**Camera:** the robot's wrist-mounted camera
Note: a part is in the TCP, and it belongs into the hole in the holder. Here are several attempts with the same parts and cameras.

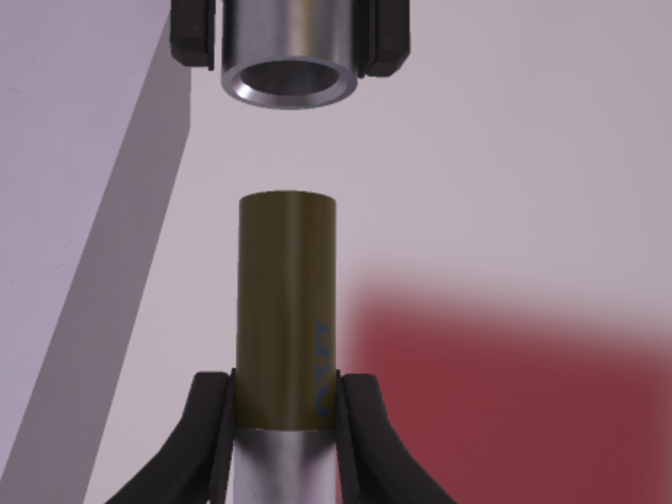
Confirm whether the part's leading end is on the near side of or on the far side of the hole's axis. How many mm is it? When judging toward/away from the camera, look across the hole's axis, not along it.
0.0 mm

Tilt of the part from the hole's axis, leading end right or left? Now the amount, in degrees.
0 degrees
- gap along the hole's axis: 22.5 mm

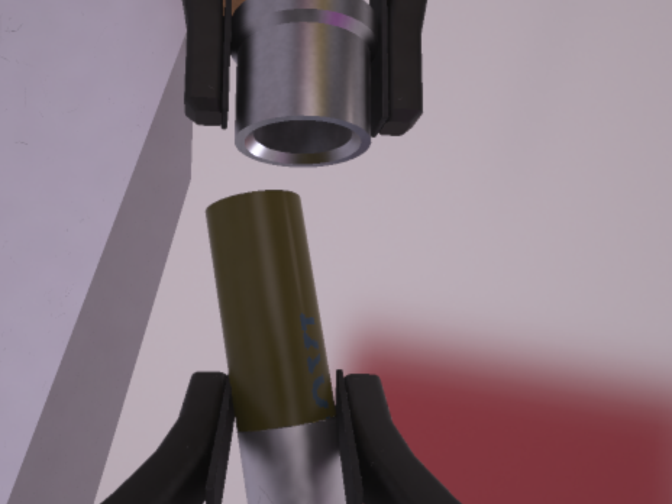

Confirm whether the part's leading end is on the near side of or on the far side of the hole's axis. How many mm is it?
far side, 0.9 mm

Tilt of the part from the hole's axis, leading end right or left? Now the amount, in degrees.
left, 10 degrees
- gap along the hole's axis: 11.7 mm

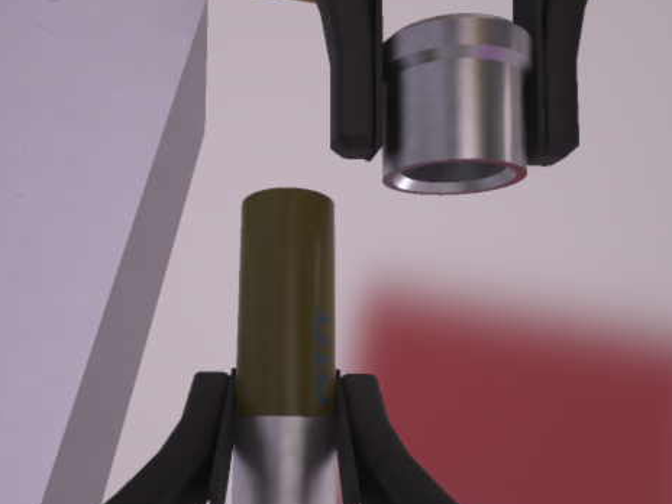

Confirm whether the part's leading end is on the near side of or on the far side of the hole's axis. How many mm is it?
far side, 2.7 mm

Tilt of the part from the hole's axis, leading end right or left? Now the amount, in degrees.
left, 1 degree
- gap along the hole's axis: 3.7 mm

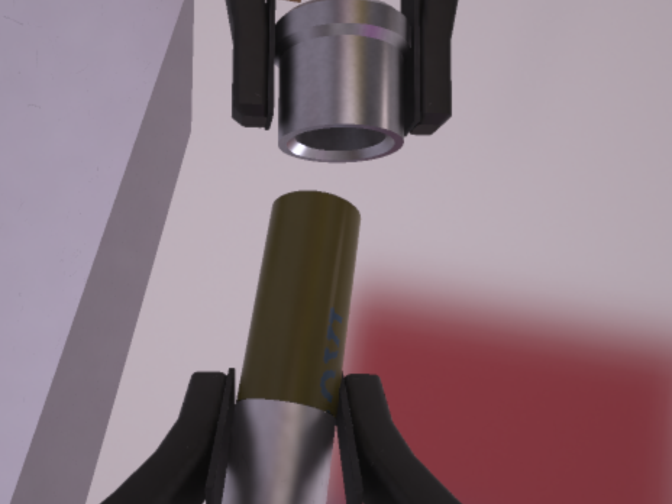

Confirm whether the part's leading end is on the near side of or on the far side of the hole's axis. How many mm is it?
near side, 1.8 mm

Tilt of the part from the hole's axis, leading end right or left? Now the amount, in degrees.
right, 7 degrees
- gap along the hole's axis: 14.7 mm

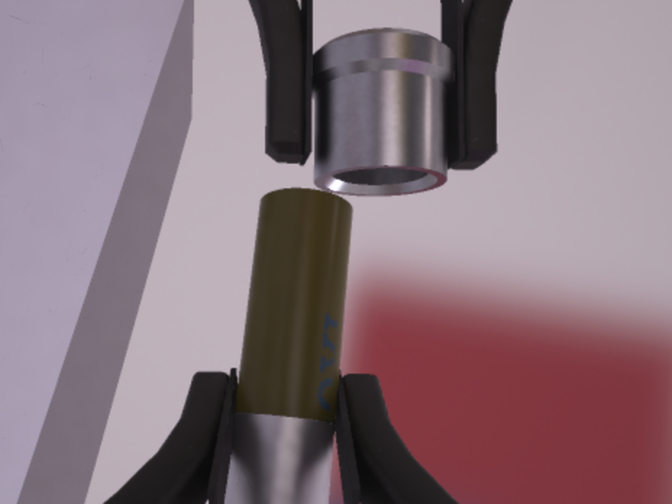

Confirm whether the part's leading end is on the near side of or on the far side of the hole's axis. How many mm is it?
near side, 2.8 mm

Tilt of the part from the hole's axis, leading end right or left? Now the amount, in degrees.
right, 4 degrees
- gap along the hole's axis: 5.0 mm
